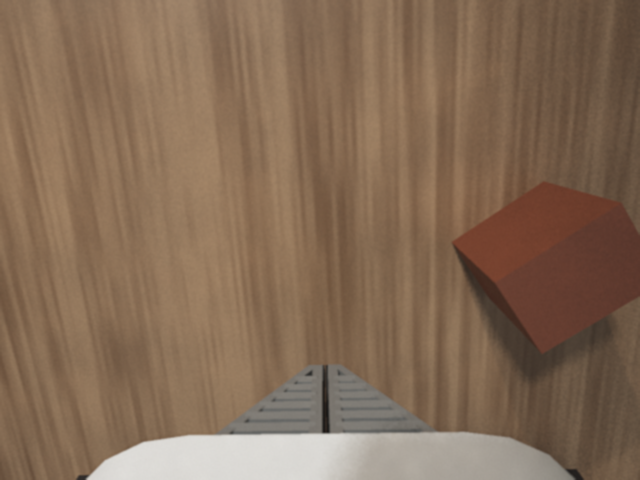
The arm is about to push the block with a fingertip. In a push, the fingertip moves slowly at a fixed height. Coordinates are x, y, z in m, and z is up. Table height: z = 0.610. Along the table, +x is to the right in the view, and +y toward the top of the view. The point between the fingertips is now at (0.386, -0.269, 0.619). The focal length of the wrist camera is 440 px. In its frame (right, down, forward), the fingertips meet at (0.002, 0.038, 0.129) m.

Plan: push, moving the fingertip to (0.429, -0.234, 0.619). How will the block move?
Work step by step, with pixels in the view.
The push goes from (325, 371) to (484, 255).
In the view, it goes mostly right.
The center of mass is at (542, 258). Projected to the push's height, it's at (530, 250).
The push's line passes above the center of mass.
Pushing right, above the center of mass, turns it clockwise.
Answer: It slides, and turns clockwise by about 15° (seen from above).
